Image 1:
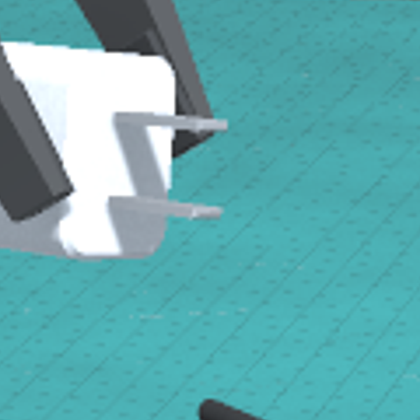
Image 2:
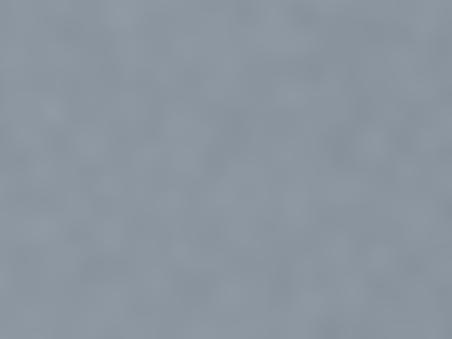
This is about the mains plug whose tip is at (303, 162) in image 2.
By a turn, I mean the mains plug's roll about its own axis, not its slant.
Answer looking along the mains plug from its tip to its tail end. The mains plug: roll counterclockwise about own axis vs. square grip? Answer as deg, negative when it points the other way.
-16
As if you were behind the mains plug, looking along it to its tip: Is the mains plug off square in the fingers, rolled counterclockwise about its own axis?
yes
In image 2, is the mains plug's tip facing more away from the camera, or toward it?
away
